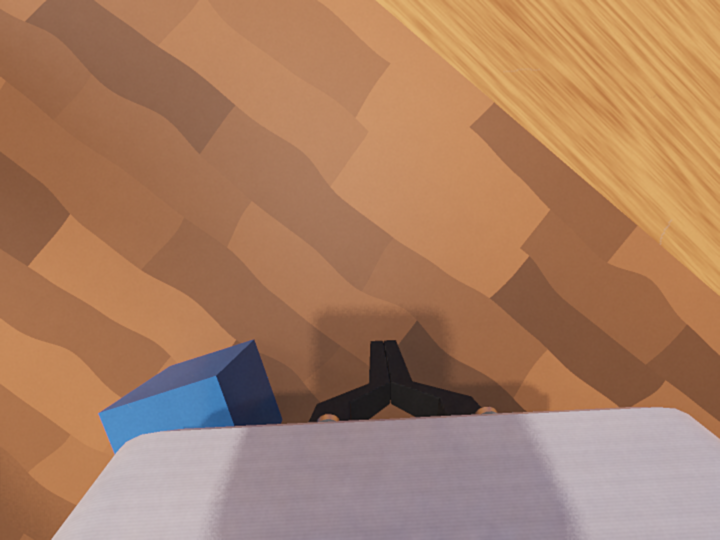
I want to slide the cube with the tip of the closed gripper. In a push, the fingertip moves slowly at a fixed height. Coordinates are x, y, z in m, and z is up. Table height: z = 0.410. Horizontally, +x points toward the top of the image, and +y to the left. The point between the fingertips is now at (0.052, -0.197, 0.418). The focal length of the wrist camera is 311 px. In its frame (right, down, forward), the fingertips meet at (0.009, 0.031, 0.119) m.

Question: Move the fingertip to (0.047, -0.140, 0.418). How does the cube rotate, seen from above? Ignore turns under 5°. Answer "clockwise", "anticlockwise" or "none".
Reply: anticlockwise
